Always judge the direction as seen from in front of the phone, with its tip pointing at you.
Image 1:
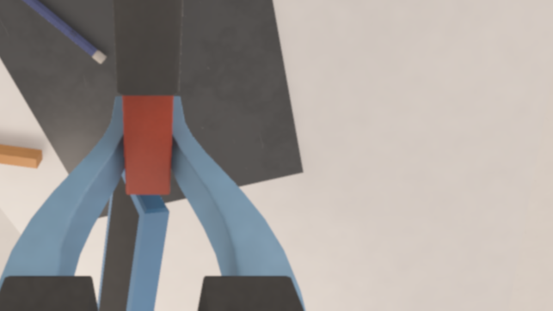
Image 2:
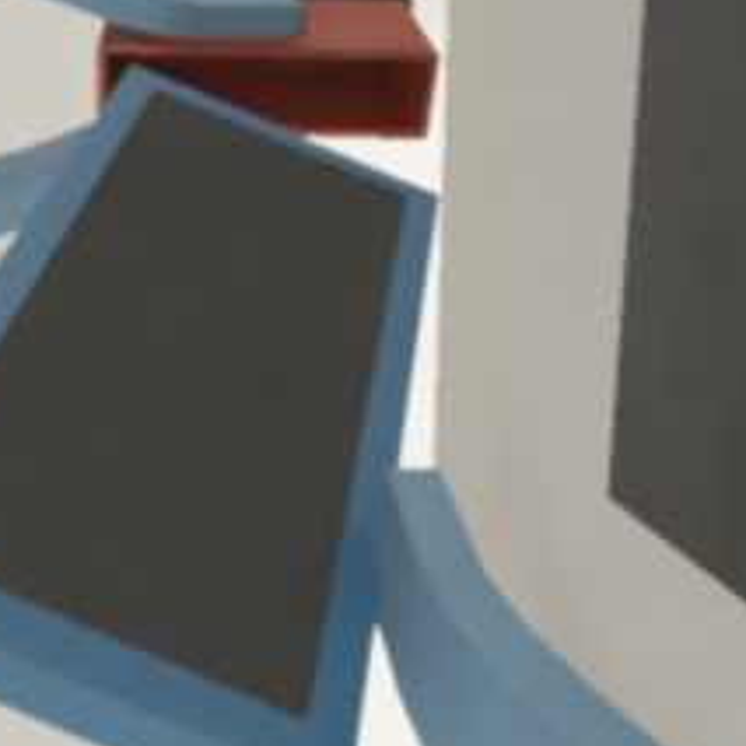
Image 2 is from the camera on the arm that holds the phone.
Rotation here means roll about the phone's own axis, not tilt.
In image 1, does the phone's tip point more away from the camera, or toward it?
Toward
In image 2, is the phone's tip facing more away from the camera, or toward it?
Away
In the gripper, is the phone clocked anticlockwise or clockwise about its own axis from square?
Anticlockwise
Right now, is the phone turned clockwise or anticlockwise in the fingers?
Anticlockwise
